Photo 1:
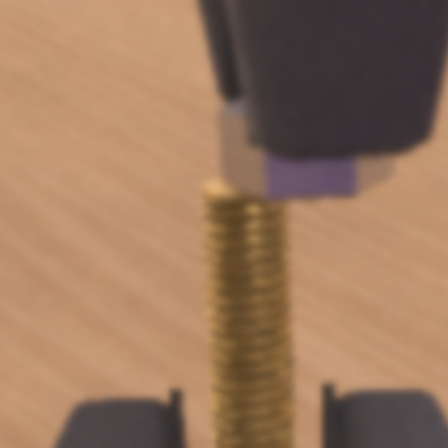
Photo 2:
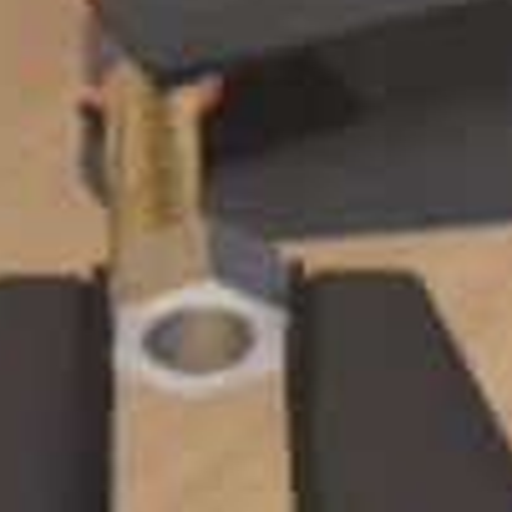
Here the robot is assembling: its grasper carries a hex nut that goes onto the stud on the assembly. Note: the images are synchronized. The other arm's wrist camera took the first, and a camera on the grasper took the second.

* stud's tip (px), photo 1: [245, 183]
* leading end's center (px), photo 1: [308, 182]
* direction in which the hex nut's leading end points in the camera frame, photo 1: [0.06, 0.96, 0.28]
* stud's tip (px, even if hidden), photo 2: [151, 308]
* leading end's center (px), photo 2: [194, 272]
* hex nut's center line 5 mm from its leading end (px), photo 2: [199, 339]
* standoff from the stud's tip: 0.0 cm
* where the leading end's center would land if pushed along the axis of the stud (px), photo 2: [194, 267]
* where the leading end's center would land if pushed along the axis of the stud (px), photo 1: [308, 188]

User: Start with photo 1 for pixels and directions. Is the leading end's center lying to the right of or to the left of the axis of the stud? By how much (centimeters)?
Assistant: 0.4 cm right

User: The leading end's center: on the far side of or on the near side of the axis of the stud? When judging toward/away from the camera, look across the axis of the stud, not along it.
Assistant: near side

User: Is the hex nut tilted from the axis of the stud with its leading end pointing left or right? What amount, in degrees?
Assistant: 1° right

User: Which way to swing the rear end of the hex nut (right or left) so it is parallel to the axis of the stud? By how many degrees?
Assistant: 1° right

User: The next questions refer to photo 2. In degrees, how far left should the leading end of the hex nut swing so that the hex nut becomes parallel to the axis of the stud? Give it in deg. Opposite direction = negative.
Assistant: -2

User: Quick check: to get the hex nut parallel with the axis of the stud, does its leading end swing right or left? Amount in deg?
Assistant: 2° right
